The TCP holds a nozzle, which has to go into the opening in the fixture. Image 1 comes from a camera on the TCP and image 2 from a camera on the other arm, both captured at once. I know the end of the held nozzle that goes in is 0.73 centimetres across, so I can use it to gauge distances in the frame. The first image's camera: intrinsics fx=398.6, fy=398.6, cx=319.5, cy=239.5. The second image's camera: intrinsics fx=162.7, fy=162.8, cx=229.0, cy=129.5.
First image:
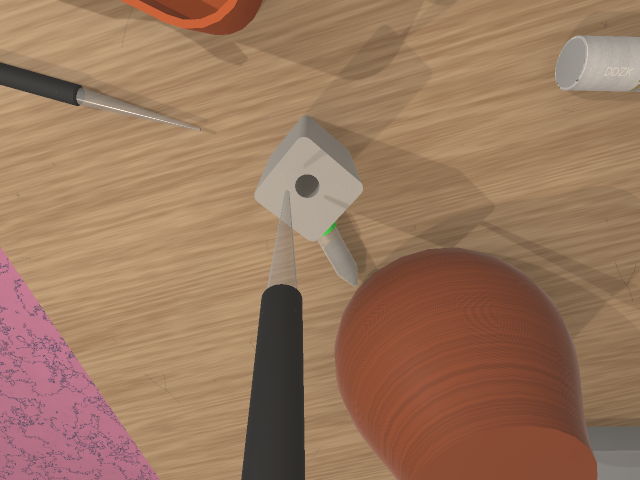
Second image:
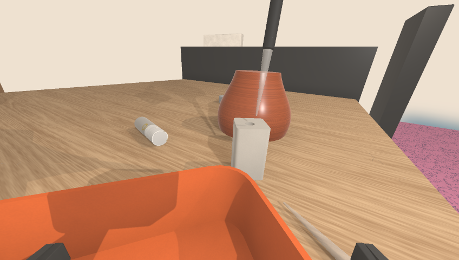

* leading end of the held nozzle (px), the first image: (287, 192)
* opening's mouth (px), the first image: (307, 186)
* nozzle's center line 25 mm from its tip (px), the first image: (285, 232)
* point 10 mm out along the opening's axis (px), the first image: (306, 195)
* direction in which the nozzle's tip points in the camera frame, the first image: [-0.05, -0.55, 0.83]
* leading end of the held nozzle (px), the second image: (256, 115)
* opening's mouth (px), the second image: (249, 123)
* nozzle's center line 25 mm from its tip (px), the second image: (261, 85)
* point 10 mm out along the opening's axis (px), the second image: (250, 113)
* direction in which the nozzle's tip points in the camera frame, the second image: [-0.13, 0.96, 0.25]
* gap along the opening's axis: 9.6 mm
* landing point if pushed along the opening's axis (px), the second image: (255, 126)
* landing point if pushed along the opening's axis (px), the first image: (288, 183)
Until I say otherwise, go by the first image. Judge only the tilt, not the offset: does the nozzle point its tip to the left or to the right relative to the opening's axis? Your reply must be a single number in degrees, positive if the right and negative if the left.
-2.8
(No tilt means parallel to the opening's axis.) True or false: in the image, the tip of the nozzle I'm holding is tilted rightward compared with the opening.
False
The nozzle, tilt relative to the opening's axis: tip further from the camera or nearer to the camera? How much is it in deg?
8.4° nearer
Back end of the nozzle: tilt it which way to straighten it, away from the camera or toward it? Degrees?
Toward the camera, 8.4°
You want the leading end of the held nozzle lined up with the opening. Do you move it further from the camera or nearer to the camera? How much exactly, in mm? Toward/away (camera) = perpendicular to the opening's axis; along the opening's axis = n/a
0.1 mm further
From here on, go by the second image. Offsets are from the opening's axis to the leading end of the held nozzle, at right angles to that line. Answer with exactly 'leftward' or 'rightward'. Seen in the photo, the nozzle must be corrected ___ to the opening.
leftward
